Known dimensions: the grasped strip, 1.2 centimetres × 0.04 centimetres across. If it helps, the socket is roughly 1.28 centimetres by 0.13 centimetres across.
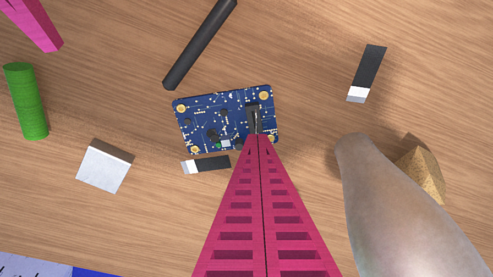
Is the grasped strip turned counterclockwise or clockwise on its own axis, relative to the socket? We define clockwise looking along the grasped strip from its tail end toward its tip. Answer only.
Clockwise
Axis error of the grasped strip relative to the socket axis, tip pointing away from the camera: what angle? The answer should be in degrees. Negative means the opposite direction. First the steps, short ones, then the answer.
If it were straight, the grasped strip would be seen about 30° from end-on
It's seen about 30° from end-on
Its tail end leans 30 - 30 = 0°
Final answer: 0
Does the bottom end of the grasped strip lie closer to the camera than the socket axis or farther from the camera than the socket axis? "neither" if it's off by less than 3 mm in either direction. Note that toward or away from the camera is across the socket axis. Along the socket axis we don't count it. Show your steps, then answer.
Tip at (256, 118), socket at (254, 120)
Gap along the axis ≈ 11.8 mm
Pushed straight in, it lands at (255, 109)
Its miss has a component of 11.2 px closer to the camera
Scale that way ≈ 1.42 px/mm
Offset = 11.2 / 1.42 = 7.9 mm
Final answer: Closer
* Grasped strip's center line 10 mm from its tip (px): (256, 127)
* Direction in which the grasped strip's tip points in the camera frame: [0.00, -0.56, 0.83]
